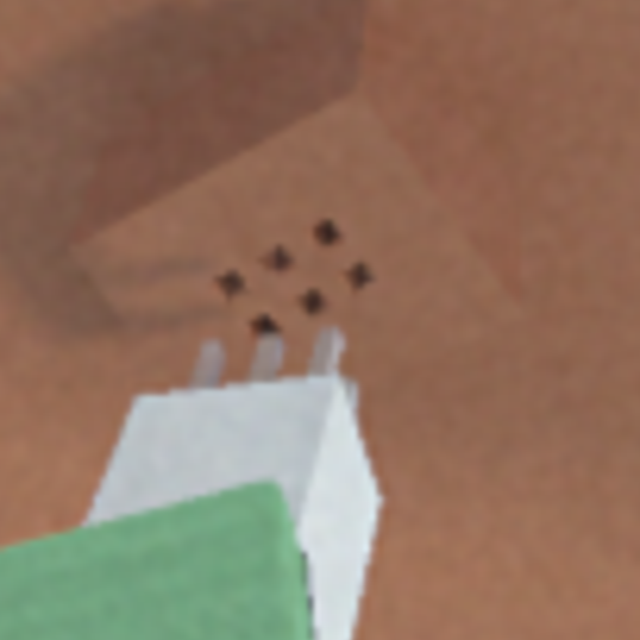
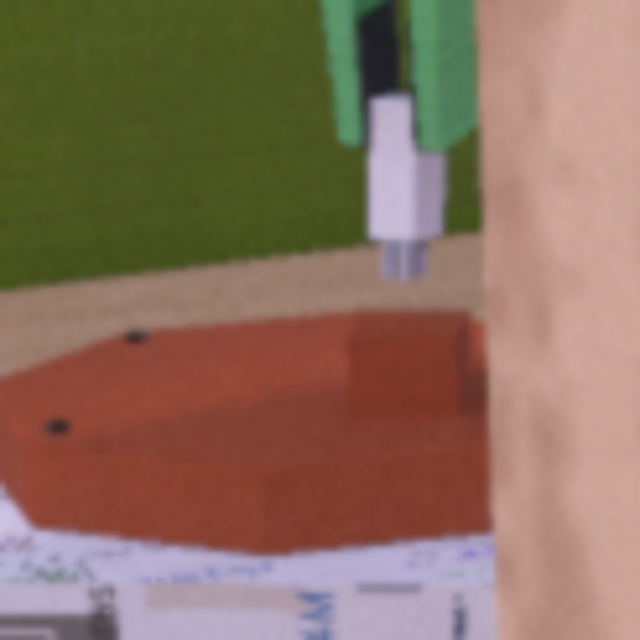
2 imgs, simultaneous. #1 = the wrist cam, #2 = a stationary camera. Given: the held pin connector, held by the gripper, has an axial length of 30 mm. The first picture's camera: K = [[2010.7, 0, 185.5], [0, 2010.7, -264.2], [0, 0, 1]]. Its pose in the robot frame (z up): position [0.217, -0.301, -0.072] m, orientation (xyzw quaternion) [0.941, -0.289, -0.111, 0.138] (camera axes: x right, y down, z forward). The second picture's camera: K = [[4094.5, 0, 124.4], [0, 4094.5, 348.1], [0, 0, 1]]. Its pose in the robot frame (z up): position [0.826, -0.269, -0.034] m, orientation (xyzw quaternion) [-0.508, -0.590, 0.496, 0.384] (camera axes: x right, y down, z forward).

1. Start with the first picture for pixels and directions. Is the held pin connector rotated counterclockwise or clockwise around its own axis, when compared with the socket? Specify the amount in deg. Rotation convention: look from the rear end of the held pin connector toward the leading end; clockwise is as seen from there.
Clockwise, 18 degrees
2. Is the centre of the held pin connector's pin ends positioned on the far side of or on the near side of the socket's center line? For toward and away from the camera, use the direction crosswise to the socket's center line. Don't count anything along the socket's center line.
Far side
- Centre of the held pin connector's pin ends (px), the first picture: [281, 369]
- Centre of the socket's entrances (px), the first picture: [293, 282]
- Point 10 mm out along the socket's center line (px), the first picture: [279, 386]
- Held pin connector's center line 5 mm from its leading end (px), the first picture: [264, 425]
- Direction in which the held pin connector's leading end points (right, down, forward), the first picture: [0.23, -0.32, 0.92]
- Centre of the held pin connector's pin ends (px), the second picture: [404, 278]
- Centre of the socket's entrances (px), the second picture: [408, 322]
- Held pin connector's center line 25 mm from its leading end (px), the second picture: [408, 126]
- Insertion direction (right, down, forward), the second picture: [0.05, 0.98, 0.21]
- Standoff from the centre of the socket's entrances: 7.4 mm
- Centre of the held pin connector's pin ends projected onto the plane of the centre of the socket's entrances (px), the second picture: [405, 322]
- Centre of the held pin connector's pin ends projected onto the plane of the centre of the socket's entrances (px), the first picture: [291, 293]
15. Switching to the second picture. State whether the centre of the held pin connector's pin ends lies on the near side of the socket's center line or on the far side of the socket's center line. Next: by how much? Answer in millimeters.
Far side, 0.6 mm
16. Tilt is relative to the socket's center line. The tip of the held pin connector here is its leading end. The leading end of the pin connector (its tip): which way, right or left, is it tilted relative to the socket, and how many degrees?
Left, 4°
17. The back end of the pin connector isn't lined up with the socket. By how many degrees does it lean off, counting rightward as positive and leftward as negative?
+4°
